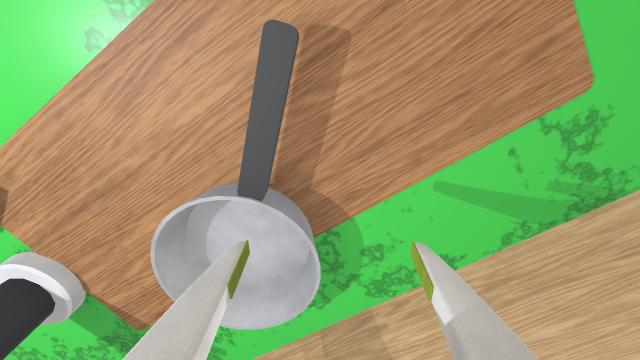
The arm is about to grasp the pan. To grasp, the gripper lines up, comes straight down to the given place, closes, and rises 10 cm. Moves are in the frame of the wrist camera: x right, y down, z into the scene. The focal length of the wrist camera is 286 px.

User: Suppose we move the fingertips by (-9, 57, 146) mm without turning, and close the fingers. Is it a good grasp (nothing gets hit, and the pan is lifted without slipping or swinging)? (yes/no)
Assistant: no
